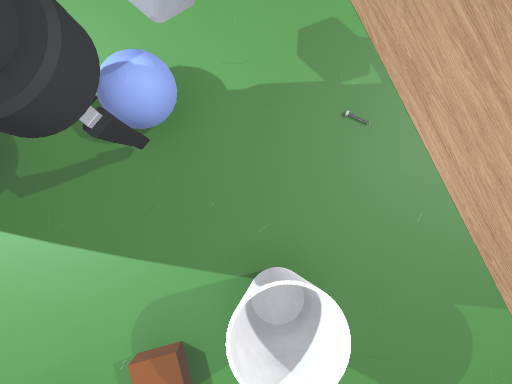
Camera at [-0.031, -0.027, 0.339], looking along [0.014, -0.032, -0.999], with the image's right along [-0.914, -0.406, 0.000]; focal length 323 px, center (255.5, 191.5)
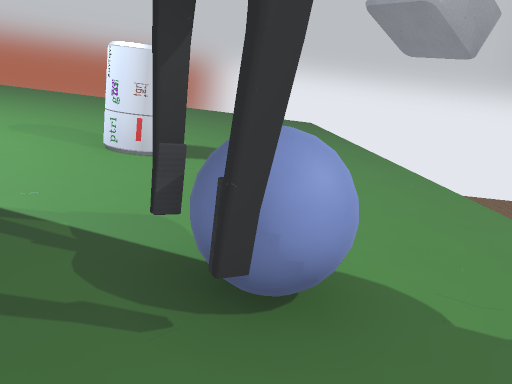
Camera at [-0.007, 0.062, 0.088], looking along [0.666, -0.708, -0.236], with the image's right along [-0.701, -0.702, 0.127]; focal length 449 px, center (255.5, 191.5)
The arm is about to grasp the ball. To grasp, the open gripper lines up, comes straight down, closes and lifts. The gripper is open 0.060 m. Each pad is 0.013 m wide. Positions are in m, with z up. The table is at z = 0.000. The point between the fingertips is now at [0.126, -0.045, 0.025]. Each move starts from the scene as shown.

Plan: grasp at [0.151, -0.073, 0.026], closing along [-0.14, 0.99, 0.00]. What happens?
A finger catches its edge, and pushes it aside.

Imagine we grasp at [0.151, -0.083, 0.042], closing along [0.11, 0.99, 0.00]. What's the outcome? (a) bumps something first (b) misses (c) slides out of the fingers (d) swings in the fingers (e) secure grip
c

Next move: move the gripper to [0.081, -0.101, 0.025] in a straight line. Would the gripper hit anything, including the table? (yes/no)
yes
